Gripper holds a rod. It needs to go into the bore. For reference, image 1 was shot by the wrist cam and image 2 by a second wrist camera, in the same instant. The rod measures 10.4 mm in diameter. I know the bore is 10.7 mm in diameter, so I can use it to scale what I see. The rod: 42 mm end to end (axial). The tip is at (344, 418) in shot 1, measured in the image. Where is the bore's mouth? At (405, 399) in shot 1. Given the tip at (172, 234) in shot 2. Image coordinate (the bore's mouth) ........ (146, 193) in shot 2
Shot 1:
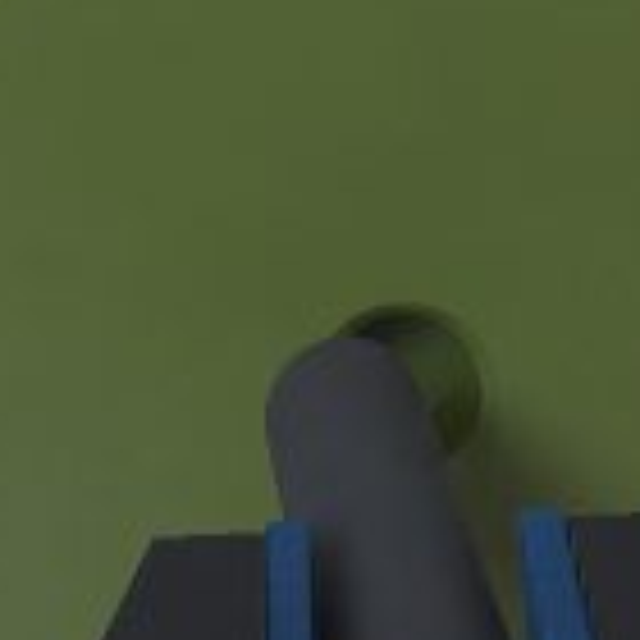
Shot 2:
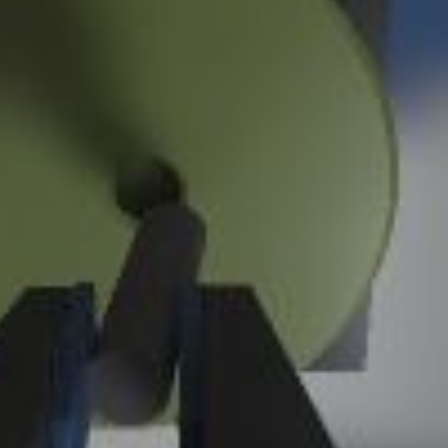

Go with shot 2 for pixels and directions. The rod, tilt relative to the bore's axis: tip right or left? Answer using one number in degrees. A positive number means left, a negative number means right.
-6
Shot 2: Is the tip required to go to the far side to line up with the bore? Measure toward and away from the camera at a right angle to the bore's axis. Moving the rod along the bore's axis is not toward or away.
no
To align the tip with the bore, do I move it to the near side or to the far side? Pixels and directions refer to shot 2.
near side
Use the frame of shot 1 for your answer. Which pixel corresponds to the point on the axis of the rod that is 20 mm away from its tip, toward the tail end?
(391, 585)
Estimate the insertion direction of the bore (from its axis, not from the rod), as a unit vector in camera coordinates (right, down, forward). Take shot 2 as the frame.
[0.00, -0.50, 0.86]
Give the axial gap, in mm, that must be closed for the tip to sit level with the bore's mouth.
9 mm
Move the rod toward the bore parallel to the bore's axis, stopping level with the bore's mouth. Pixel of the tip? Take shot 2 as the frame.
(174, 211)
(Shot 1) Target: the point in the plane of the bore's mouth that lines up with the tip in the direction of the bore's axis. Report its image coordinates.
(341, 357)
